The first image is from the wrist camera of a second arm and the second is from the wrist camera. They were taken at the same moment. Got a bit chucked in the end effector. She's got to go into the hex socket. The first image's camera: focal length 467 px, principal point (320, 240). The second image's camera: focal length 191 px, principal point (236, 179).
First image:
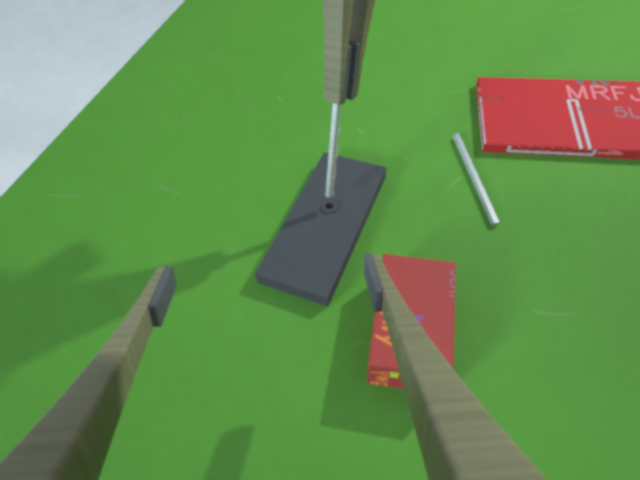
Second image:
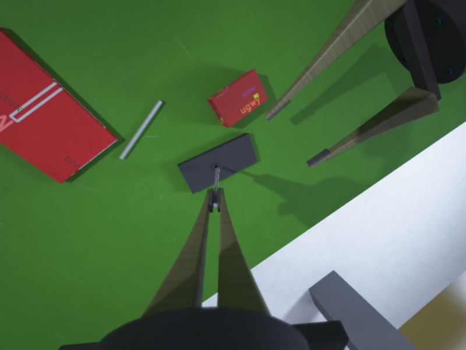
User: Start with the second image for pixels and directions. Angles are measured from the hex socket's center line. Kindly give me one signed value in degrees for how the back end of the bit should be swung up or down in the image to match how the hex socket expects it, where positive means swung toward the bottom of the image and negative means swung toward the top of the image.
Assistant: -6°
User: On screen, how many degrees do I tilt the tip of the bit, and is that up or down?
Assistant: 6°, down
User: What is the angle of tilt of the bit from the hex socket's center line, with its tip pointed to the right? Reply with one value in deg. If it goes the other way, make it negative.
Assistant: 18
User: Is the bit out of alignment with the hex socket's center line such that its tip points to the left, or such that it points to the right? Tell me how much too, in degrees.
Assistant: right, 18 degrees
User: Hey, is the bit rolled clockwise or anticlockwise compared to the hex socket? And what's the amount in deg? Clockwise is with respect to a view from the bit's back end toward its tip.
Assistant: Hard to tell from this view: probably between 24 degrees clockwise and 8 degrees anticlockwise. I'd look again from closer, or from another side.
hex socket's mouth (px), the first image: (329, 205)
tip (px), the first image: (329, 195)
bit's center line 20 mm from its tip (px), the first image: (332, 156)
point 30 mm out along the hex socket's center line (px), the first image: (326, 159)
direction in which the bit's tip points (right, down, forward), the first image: [-0.06, 0.80, 0.60]
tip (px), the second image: (217, 169)
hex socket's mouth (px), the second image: (216, 166)
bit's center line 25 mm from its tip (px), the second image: (216, 180)
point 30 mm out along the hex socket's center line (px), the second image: (225, 176)
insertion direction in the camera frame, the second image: [-0.36, -0.35, 0.86]
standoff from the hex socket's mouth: 6.3 mm
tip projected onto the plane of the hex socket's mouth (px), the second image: (215, 167)
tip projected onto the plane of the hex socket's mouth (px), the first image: (329, 204)
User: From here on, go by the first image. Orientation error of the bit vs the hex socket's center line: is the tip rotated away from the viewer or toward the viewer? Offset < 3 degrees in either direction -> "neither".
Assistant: toward
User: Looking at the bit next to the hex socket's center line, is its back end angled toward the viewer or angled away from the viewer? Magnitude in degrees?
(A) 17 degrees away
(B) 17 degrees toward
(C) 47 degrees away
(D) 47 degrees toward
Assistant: A
